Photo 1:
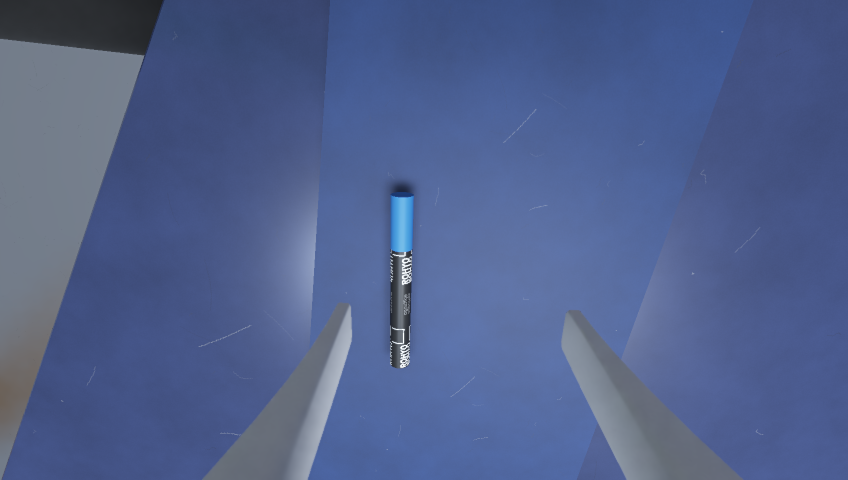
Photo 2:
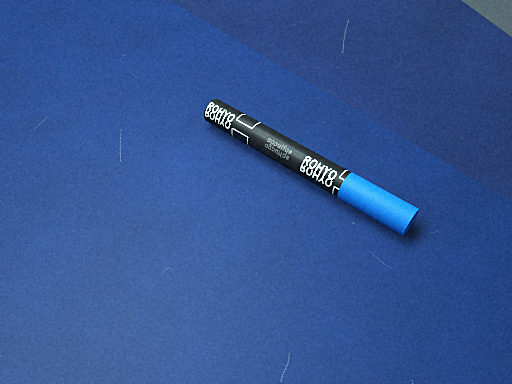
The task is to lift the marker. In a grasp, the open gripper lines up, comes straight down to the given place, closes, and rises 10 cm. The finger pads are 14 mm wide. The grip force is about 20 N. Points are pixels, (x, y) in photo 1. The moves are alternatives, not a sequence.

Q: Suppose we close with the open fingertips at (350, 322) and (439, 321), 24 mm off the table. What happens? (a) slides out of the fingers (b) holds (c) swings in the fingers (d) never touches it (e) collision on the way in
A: d

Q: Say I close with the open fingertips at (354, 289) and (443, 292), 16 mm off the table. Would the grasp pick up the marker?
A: No.

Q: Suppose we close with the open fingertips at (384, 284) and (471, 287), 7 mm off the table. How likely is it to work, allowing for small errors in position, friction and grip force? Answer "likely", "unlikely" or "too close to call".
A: likely

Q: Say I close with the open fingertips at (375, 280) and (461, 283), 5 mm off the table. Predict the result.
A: It's held firmly, and lifts cleanly.

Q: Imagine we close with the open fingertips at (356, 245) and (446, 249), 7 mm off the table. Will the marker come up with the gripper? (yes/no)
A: yes

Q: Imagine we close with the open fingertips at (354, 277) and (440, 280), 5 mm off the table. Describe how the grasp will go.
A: It's held firmly, and lifts cleanly.

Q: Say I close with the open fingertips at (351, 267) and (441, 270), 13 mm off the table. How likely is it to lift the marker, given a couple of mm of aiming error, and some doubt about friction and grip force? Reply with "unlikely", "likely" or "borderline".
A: borderline

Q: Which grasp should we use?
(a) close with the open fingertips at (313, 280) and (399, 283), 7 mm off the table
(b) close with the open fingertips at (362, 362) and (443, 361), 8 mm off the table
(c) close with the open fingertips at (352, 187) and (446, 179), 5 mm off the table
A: (b)

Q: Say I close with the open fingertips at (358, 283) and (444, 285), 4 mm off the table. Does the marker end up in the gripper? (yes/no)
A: yes
